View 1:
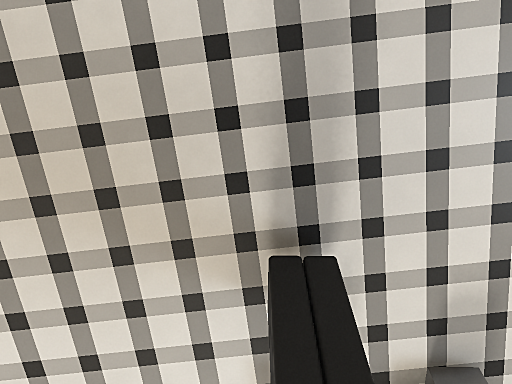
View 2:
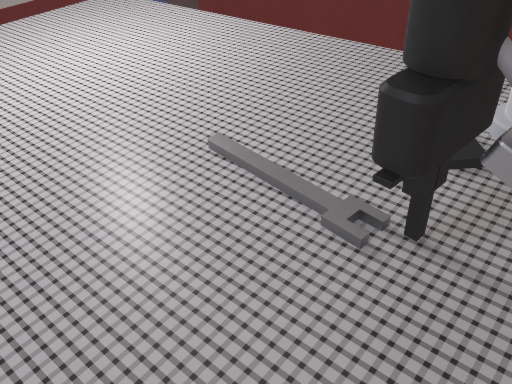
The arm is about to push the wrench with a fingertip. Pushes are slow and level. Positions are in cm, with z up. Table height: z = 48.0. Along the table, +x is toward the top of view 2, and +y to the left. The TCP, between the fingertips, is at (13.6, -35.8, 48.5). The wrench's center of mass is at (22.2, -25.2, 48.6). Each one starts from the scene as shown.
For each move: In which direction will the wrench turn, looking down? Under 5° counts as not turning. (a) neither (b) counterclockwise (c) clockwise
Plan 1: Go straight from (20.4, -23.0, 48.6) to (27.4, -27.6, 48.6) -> c
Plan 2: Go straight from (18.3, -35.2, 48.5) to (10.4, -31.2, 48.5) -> c
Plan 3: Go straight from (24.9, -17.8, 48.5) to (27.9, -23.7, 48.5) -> c
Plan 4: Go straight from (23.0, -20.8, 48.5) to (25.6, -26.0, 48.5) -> c
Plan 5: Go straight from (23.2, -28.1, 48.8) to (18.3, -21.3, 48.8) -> c
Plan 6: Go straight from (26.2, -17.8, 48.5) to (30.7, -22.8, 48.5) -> c
